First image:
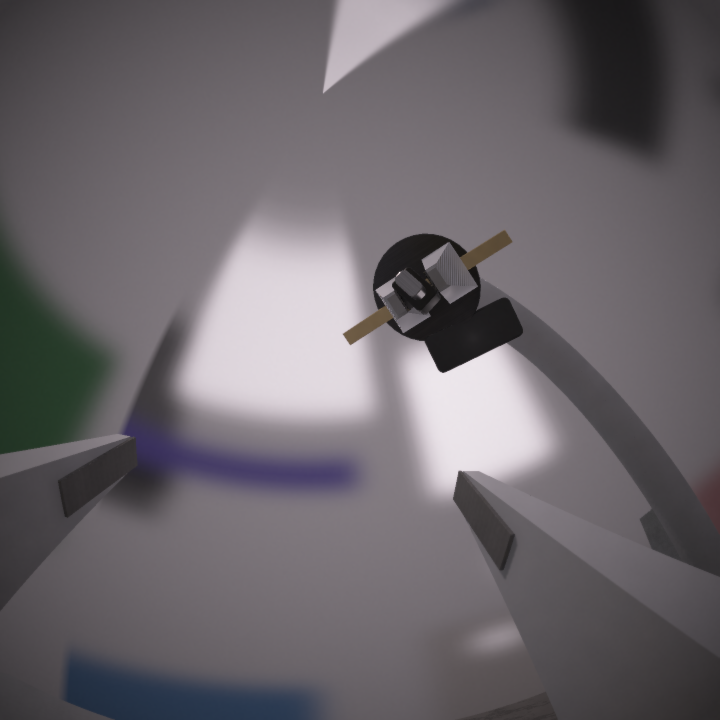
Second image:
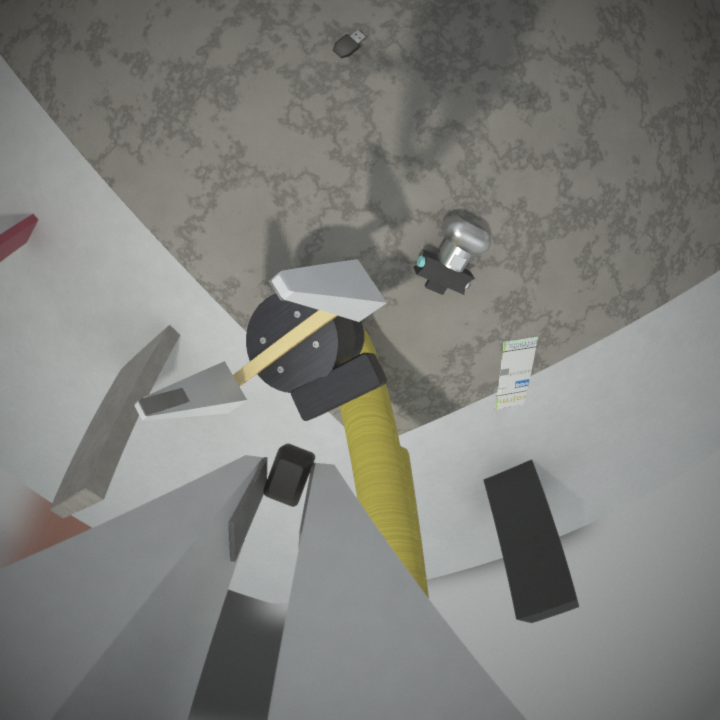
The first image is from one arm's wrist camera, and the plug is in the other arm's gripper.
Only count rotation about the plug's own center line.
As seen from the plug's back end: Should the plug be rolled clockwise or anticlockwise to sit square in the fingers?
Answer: Anticlockwise

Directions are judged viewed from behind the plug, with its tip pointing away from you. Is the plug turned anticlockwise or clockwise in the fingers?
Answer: Clockwise

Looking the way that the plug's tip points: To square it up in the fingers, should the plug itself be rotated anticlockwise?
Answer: Yes

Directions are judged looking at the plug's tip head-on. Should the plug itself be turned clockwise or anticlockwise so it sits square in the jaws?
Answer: Clockwise
